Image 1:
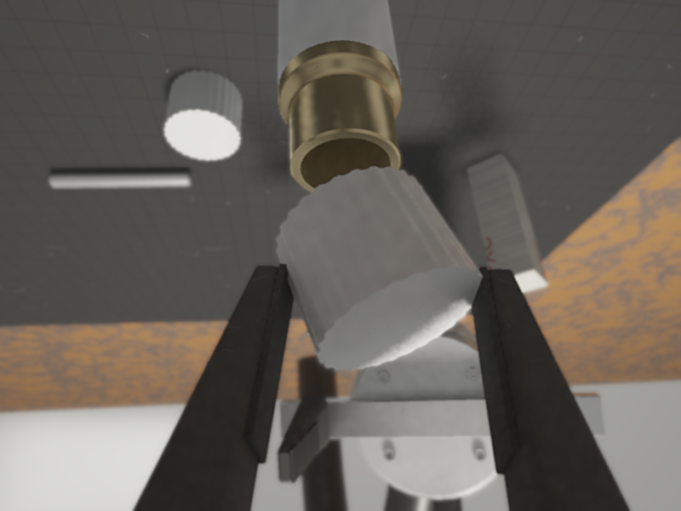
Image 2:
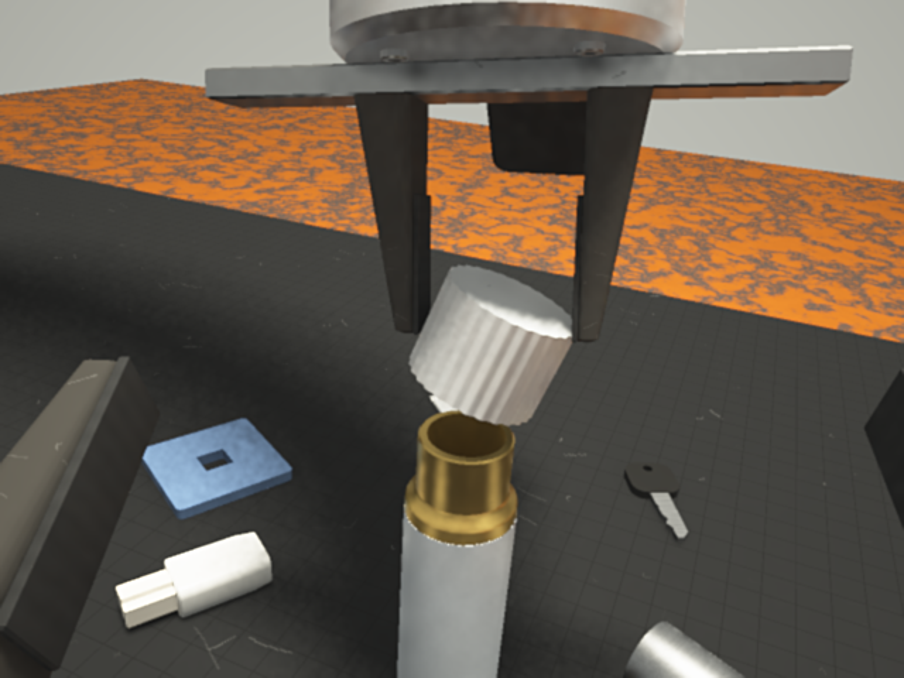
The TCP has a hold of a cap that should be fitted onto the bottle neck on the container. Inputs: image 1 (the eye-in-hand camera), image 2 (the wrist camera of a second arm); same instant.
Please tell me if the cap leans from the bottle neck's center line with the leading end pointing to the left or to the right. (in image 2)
left

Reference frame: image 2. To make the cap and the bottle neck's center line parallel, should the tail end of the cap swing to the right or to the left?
left

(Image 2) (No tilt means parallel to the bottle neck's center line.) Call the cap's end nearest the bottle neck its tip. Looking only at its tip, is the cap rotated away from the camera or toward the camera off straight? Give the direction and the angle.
Toward the camera, 4°

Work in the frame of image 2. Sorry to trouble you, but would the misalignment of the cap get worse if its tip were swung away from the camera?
No
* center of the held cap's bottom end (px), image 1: (352, 227)
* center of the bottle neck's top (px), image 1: (345, 168)
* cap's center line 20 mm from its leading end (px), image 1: (400, 319)
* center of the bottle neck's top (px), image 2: (466, 434)
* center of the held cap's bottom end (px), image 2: (471, 384)
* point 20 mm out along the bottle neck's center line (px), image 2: (473, 353)
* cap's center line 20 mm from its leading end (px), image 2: (512, 302)
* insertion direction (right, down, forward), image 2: [-0.06, 0.90, 0.44]
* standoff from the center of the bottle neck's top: 12.9 mm
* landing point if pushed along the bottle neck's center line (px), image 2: (467, 435)
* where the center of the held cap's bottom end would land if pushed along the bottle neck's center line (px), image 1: (347, 170)
